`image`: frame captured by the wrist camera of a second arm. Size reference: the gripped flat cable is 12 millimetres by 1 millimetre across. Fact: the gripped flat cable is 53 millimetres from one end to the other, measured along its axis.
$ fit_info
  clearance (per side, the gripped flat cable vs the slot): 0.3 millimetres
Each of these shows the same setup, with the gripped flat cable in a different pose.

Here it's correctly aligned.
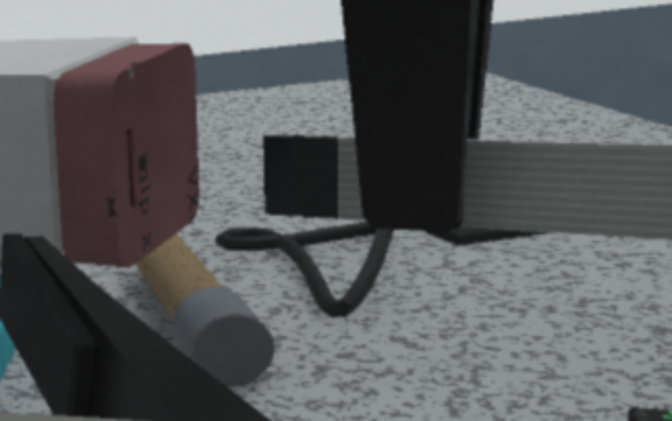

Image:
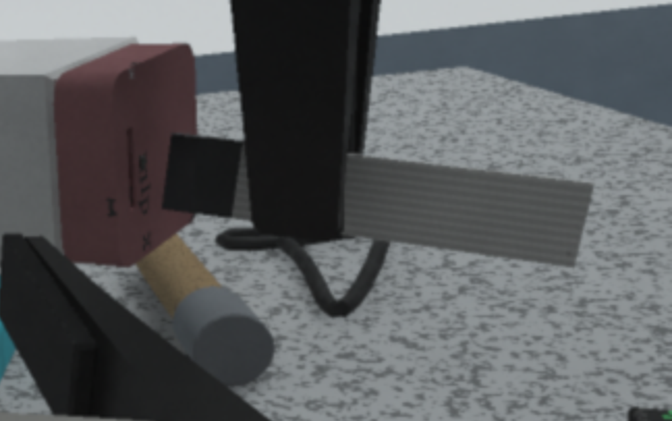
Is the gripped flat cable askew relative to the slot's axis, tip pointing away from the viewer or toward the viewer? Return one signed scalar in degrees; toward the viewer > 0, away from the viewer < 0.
15

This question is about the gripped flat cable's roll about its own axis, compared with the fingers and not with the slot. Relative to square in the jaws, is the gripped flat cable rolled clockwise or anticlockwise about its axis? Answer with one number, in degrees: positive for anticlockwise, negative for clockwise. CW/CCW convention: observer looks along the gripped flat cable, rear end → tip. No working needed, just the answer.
-1

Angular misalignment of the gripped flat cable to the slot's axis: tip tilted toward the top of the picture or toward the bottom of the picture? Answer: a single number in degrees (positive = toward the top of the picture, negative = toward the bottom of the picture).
5
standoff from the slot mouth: 7.0 mm

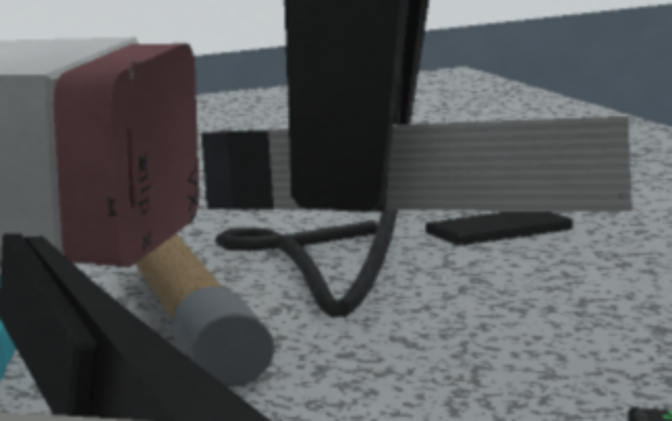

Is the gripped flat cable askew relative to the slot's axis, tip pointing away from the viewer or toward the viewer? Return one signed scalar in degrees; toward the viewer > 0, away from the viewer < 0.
-4

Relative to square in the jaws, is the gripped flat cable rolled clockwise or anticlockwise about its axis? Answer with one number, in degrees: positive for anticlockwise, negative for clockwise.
8

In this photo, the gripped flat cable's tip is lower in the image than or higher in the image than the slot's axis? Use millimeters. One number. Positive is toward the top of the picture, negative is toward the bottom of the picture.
0.2

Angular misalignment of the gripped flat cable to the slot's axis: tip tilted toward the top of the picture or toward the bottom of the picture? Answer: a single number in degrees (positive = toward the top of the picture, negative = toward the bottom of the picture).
-3
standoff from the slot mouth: 10.6 mm

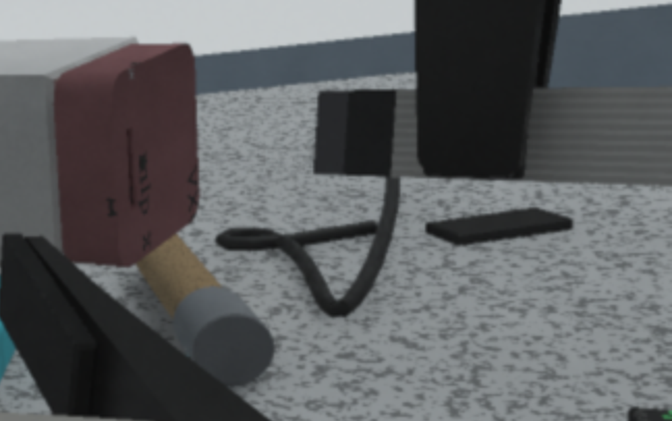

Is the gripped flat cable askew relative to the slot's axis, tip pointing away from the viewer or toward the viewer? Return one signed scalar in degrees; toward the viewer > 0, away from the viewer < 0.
-3

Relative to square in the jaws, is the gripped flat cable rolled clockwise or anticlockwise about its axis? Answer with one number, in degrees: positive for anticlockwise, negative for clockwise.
0

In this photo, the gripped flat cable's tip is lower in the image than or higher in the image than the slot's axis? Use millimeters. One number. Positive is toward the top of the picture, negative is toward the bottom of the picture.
6.4

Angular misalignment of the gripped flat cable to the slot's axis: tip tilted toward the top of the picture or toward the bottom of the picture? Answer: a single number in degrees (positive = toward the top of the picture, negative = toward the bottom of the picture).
-1
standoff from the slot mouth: 27.3 mm

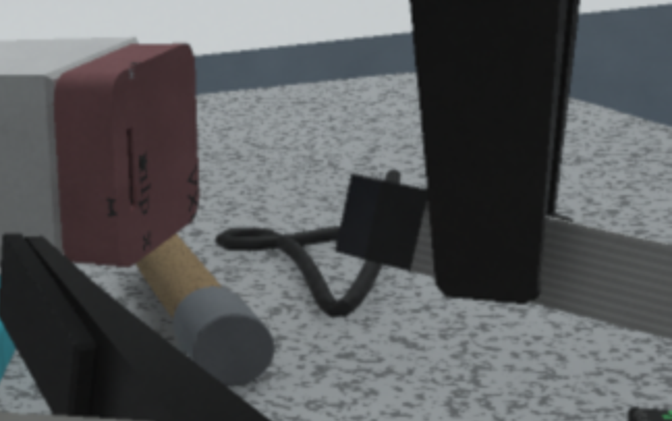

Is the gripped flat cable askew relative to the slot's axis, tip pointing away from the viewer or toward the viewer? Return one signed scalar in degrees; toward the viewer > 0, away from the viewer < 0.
0

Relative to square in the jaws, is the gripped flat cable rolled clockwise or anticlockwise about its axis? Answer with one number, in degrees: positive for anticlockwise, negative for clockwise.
0

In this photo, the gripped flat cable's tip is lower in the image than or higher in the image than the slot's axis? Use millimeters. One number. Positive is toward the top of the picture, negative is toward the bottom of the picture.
-4.9

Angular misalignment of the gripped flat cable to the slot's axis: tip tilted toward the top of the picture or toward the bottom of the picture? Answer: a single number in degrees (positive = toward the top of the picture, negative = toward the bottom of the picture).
11
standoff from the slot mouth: 30.4 mm

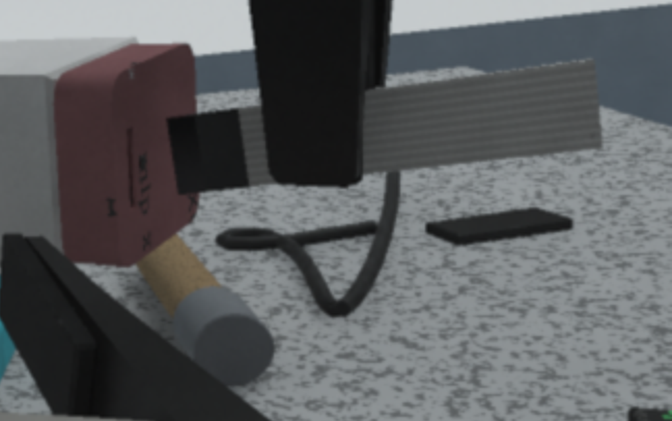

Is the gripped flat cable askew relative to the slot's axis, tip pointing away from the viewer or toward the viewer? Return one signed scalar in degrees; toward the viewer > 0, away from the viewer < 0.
13

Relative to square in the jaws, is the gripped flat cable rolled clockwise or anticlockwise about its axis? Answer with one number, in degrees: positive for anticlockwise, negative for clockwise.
1

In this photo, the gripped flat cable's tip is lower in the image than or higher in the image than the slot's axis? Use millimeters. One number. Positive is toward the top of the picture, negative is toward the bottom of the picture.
2.2

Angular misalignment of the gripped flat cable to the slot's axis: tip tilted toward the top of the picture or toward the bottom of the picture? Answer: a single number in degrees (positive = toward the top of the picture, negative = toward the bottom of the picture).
-10
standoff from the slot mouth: 8.0 mm

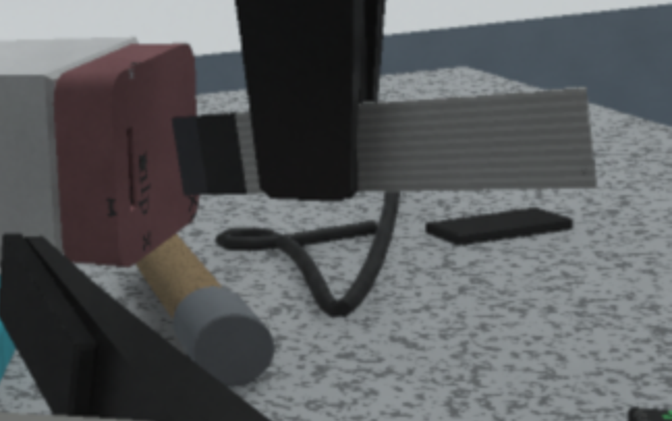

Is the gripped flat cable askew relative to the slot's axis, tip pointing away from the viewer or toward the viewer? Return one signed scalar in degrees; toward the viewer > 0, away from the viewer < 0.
-12

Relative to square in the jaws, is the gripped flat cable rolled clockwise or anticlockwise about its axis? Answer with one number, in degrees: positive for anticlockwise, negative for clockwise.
-1

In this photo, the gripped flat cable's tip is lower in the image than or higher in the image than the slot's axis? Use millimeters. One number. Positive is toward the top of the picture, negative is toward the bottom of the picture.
2.3

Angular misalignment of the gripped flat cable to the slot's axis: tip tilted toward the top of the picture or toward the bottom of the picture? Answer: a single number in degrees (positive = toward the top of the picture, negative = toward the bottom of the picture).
-4
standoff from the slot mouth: 9.0 mm
